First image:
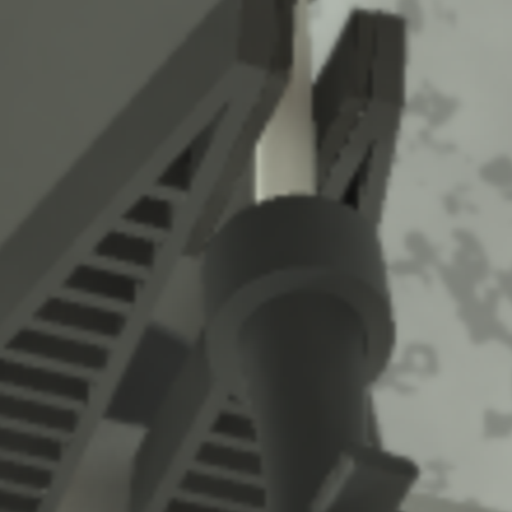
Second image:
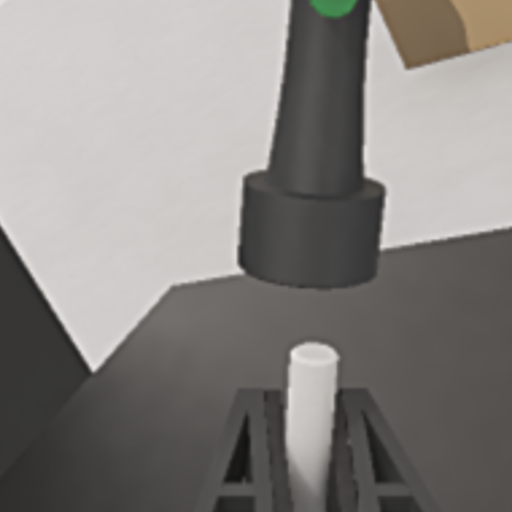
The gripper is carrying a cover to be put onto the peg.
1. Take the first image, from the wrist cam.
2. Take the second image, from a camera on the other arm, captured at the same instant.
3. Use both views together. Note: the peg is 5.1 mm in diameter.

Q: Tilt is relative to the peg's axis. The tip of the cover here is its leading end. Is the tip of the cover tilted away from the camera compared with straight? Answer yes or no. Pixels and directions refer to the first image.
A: yes
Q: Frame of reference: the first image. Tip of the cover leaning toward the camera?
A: No
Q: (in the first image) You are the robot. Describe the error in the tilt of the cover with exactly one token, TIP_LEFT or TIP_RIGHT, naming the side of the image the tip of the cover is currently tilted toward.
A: TIP_LEFT
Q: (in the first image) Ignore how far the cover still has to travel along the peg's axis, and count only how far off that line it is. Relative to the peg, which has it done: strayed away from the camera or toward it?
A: toward
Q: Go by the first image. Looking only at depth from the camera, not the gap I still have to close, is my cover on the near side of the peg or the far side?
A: It's on the near side.
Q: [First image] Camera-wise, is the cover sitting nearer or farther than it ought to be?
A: nearer
